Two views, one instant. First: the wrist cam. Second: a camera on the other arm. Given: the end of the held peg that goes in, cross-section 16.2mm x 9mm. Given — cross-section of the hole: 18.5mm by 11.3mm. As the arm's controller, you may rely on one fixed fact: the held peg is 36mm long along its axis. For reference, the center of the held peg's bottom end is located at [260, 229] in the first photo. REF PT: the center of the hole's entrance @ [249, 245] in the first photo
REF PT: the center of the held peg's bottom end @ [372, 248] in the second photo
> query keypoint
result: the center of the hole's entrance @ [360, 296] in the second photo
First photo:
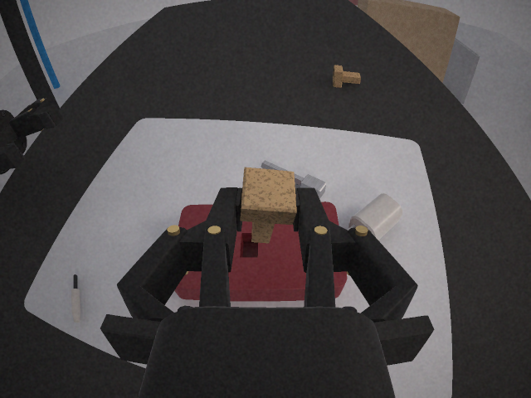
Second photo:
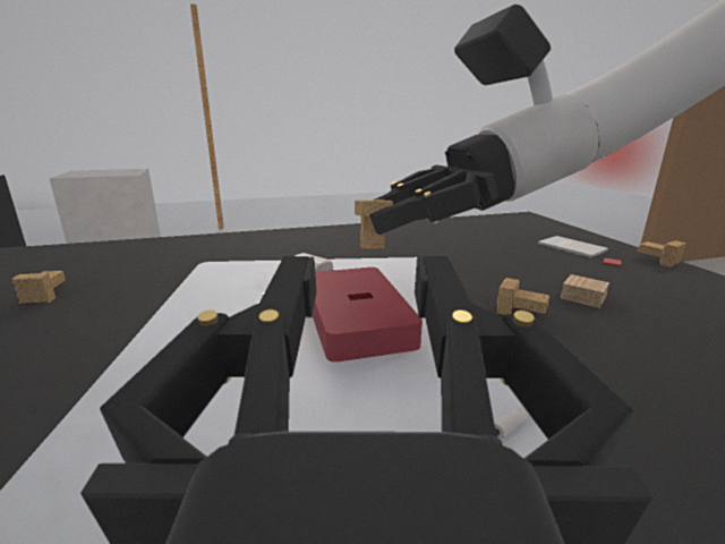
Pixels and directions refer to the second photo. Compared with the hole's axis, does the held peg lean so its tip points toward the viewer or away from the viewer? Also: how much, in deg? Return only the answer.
toward, 10°
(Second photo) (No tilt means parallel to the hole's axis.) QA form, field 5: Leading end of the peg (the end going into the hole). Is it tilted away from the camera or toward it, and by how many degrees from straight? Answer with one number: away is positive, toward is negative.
-10°
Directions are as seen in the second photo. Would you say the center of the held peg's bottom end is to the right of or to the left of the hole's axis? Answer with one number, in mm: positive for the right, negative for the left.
+8.5
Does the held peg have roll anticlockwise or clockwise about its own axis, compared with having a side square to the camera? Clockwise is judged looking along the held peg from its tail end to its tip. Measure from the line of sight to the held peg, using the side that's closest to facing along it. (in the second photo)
anticlockwise
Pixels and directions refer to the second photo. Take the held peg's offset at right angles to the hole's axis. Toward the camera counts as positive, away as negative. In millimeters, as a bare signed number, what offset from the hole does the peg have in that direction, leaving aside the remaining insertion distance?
-12.2
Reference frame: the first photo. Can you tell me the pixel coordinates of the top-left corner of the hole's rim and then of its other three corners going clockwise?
[241, 233], [258, 232], [257, 257], [239, 257]
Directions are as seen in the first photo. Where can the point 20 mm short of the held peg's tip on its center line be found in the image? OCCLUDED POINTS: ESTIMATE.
[265, 208]
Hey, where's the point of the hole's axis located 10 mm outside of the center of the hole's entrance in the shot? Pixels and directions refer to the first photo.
[247, 236]
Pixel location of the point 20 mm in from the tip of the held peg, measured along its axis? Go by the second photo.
[372, 221]
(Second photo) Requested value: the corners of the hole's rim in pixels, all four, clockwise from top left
[346, 294], [370, 292], [374, 298], [350, 300]
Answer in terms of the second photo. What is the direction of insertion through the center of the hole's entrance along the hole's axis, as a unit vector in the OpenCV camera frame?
[0.00, 0.93, 0.36]
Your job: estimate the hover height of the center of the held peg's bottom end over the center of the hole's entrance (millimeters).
34.1 mm
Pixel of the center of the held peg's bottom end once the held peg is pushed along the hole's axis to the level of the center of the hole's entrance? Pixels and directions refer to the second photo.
[371, 290]
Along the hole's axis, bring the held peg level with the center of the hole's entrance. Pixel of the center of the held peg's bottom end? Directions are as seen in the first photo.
[263, 260]
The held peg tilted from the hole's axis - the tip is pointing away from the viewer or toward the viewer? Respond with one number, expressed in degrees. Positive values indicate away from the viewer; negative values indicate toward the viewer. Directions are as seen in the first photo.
+5
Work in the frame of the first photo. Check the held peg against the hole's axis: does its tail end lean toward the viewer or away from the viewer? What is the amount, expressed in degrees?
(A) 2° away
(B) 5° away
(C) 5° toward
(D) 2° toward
C
